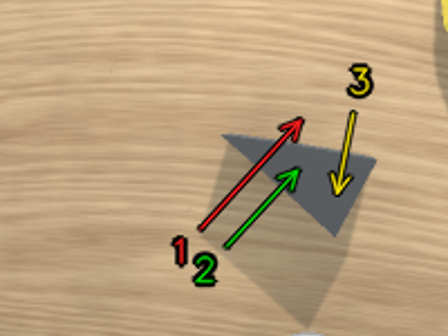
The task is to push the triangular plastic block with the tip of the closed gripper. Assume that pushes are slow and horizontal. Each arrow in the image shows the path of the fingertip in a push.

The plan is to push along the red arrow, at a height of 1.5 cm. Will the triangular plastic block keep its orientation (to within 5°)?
No
